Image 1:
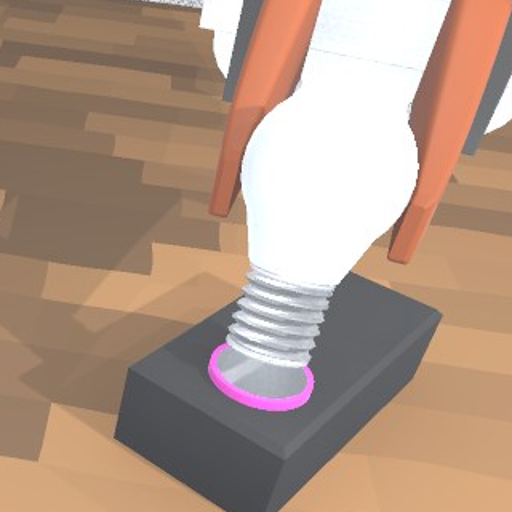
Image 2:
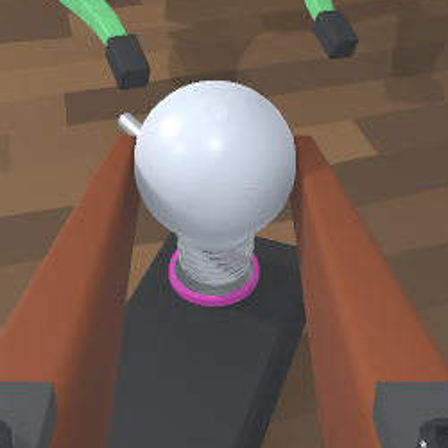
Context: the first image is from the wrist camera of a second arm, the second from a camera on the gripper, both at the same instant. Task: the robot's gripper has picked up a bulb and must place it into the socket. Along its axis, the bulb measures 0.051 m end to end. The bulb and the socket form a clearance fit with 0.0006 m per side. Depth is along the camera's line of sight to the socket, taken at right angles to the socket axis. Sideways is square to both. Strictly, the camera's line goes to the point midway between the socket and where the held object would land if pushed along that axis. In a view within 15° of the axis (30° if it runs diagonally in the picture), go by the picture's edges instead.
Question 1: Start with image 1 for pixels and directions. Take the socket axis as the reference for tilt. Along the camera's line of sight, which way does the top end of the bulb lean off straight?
Away from the camera
